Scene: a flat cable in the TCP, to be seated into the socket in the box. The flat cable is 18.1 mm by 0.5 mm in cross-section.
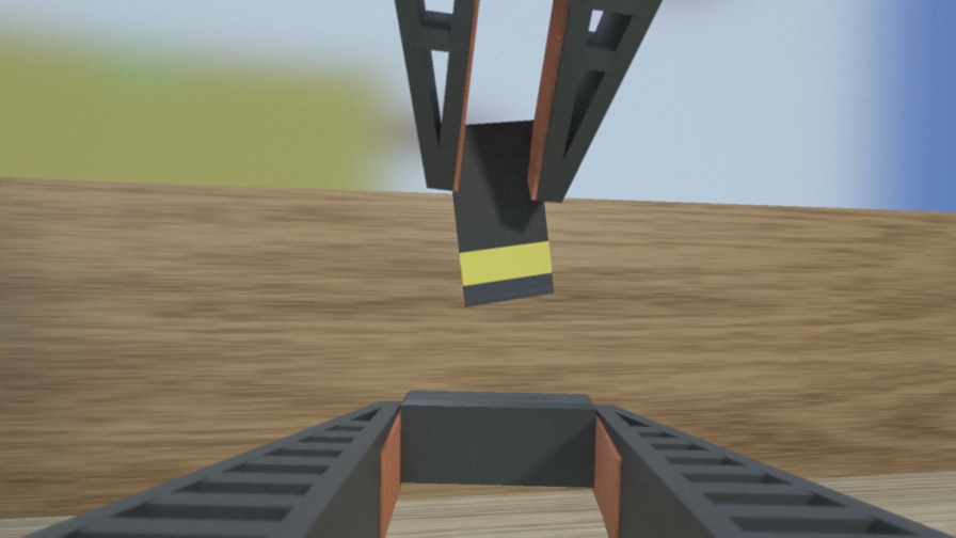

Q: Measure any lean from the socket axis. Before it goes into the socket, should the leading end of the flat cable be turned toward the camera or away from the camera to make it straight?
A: toward
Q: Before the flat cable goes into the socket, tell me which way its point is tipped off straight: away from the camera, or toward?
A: Away
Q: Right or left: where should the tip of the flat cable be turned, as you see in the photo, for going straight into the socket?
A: left
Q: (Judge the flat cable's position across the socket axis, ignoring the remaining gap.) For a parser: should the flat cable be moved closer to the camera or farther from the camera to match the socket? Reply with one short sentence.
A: It should be moved farther from the camera.
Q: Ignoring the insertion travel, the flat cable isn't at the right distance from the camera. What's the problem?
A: It's too close to the camera.
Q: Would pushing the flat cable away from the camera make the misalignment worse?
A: No
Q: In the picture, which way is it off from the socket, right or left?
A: right
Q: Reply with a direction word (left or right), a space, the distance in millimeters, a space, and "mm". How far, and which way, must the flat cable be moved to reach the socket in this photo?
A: left 2.0 mm
